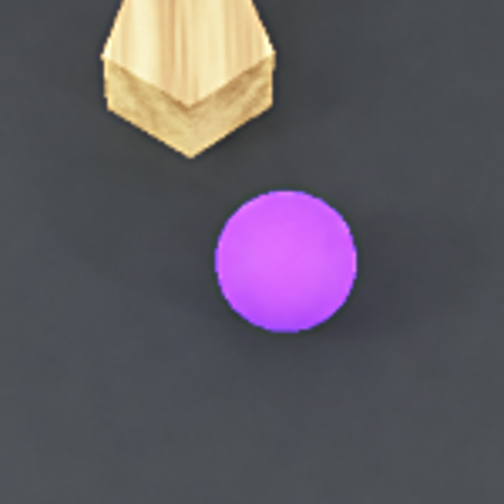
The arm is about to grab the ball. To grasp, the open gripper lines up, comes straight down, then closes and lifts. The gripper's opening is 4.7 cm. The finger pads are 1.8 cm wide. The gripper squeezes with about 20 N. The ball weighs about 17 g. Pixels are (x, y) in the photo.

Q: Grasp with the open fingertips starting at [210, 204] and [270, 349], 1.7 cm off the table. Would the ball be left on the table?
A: No
